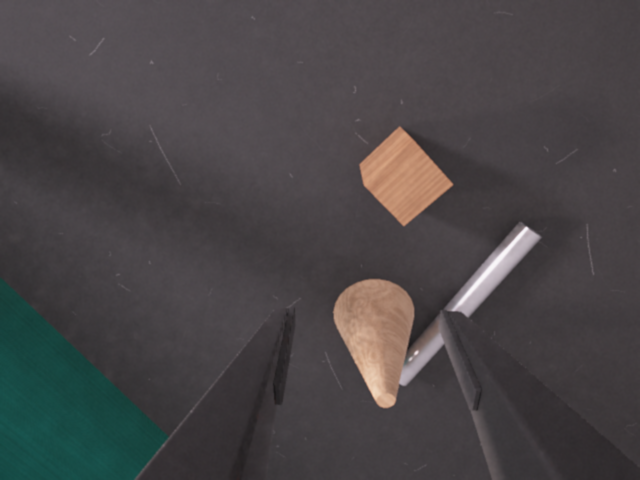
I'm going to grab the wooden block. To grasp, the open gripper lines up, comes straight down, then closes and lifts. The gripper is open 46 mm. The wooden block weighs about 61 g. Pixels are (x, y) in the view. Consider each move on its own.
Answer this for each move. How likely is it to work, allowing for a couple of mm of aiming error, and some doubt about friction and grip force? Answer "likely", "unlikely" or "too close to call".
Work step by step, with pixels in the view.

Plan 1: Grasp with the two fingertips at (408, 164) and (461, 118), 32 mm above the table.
Way in: a finger hits the wooden block at (415, 179).
Answer: unlikely

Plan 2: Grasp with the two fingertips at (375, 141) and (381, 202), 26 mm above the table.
Way in: a finger hits the wooden block at (398, 220).
Answer: unlikely
